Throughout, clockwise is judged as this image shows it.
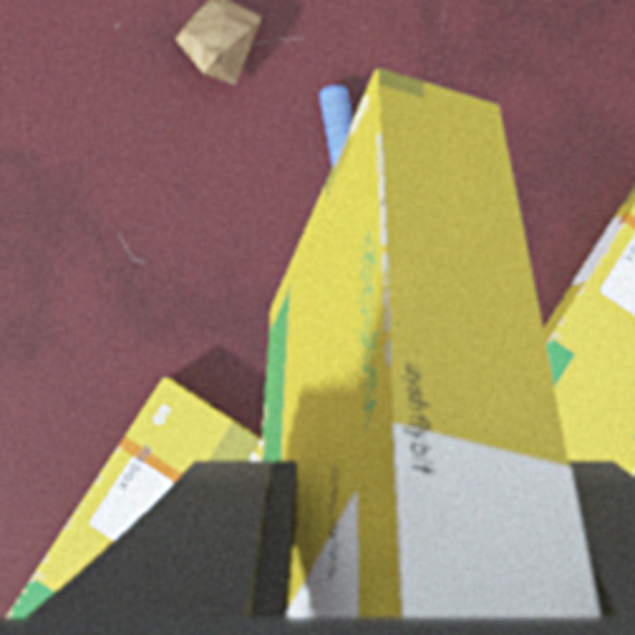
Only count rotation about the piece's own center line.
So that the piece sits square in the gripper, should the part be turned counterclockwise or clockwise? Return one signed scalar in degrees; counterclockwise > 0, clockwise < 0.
20
